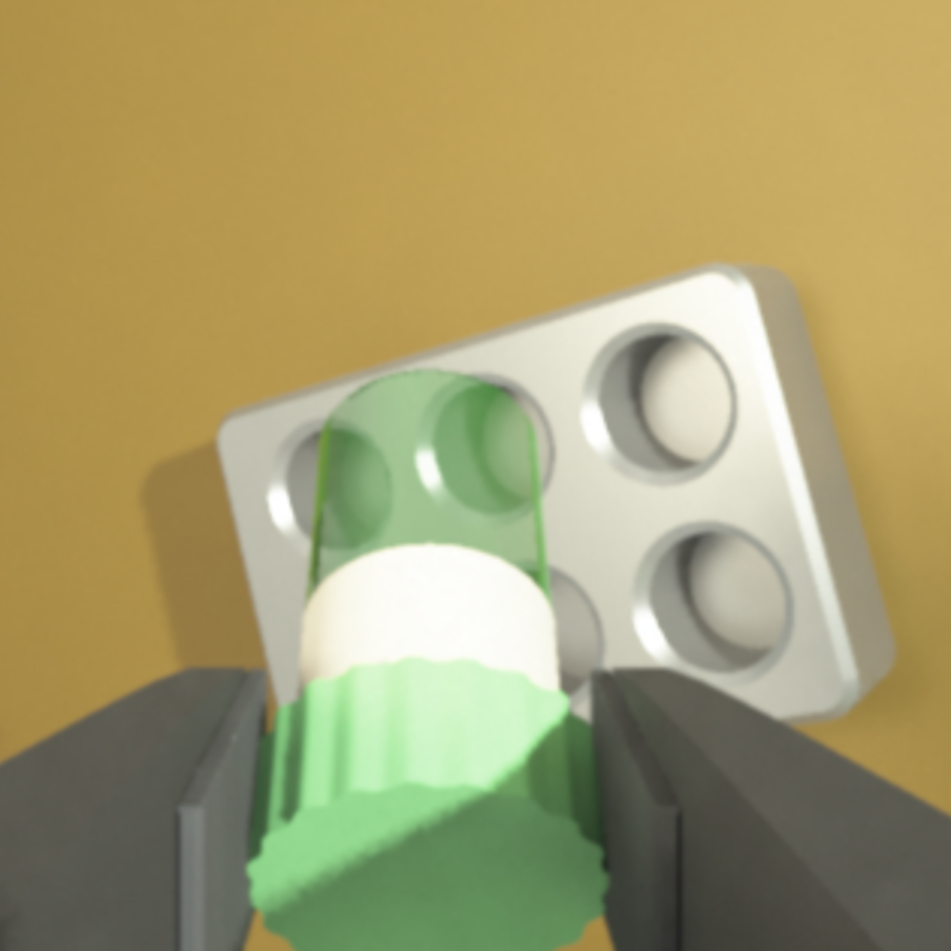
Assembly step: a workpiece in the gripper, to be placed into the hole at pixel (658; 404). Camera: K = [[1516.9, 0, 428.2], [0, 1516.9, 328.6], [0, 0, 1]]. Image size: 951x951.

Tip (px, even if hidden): x=428, y=446
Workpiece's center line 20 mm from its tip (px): x=428, y=603
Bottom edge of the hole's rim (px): x=671, y=473
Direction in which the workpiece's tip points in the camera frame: [0.00, -0.62, 0.78]
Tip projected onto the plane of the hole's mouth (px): x=736, y=390
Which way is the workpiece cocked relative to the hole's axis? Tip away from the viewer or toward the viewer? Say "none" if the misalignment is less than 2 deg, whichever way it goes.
Away
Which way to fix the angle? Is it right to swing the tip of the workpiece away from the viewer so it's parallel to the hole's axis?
No
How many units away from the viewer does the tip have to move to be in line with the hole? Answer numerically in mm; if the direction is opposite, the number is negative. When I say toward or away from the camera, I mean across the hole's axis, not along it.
+13
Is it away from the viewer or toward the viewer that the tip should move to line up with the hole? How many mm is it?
13 mm away
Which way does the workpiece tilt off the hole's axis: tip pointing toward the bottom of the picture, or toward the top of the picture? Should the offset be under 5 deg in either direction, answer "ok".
Up
